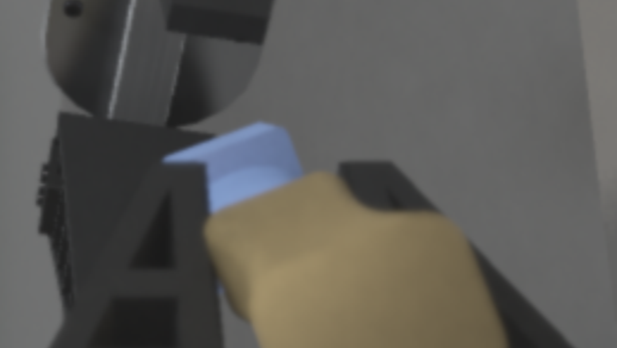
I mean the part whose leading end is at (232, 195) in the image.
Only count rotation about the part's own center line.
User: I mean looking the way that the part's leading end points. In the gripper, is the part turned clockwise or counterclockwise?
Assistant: counterclockwise

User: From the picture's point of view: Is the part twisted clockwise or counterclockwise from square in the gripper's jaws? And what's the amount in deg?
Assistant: counterclockwise, 20°

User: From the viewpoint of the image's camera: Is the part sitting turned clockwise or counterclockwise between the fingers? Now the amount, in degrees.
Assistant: counterclockwise, 20°
